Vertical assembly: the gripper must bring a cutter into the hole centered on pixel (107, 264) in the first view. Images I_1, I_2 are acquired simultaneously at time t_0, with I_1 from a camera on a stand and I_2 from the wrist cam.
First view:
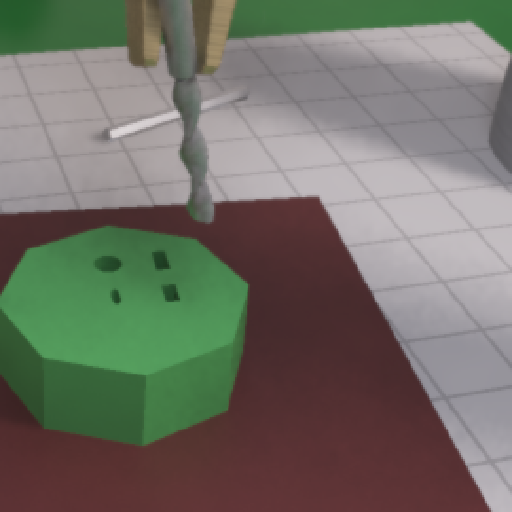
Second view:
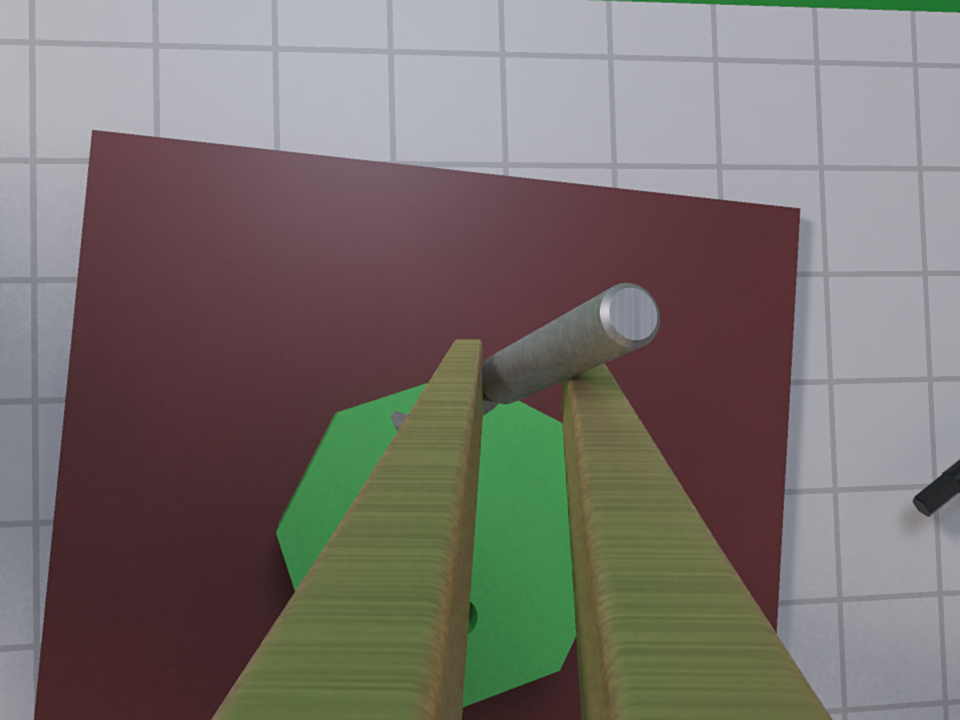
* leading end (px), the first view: (201, 216)
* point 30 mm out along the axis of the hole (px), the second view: (480, 648)
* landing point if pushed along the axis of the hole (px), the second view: (389, 425)
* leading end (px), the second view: (405, 427)

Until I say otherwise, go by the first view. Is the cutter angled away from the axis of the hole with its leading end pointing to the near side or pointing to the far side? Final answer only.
far side

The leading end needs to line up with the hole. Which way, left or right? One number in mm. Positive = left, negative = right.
+24.2

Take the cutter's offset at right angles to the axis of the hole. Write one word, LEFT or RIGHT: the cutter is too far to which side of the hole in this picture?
RIGHT
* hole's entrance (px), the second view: (457, 617)
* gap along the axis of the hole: 38.7 mm
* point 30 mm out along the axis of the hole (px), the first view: (110, 173)
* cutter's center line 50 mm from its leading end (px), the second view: (517, 371)
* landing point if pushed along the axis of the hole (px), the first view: (192, 341)

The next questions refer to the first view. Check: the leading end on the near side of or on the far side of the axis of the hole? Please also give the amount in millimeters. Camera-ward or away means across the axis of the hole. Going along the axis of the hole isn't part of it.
near side, 34.1 mm

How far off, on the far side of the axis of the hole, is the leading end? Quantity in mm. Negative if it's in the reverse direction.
-34.1
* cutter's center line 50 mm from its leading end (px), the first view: (180, 52)

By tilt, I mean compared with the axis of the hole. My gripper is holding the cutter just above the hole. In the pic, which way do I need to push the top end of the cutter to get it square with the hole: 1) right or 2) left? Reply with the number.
1

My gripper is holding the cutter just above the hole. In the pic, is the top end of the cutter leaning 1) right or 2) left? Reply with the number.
2

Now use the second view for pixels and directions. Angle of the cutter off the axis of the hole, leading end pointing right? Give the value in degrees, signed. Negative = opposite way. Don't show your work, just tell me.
-11

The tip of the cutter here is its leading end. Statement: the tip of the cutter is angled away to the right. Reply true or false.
false
